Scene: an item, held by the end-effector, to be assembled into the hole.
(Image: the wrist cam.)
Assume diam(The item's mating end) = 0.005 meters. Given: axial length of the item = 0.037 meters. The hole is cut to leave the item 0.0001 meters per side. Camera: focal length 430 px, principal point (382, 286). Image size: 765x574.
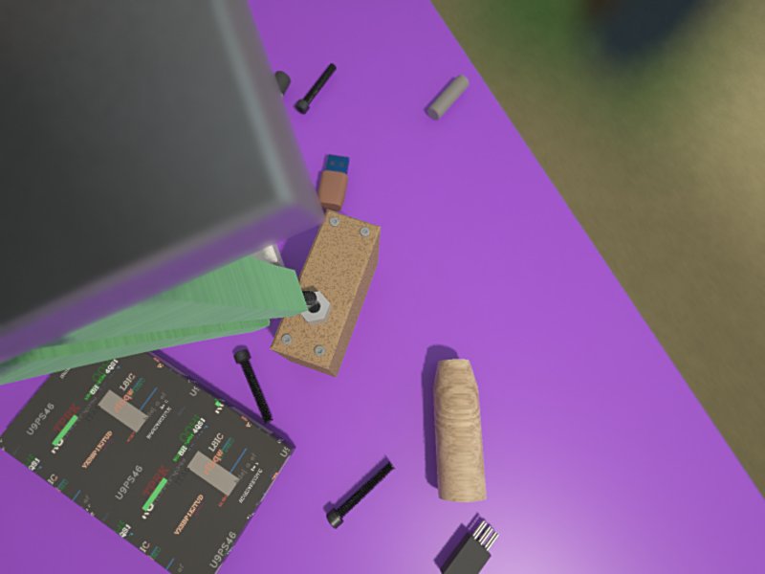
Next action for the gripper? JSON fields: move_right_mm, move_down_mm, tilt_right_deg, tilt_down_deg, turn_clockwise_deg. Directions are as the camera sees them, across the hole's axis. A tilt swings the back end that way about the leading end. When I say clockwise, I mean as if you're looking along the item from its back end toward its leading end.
{"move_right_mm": -0.8, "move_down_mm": -0.5, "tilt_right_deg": 15, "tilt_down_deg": -14, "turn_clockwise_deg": 0}
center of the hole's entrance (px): (313, 306)
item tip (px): (310, 298)
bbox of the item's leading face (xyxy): [304, 291, 317, 304]
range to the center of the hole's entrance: 16.9 cm
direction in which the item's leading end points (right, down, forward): [0.22, 0.03, 0.97]
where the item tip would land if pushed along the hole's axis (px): (315, 307)
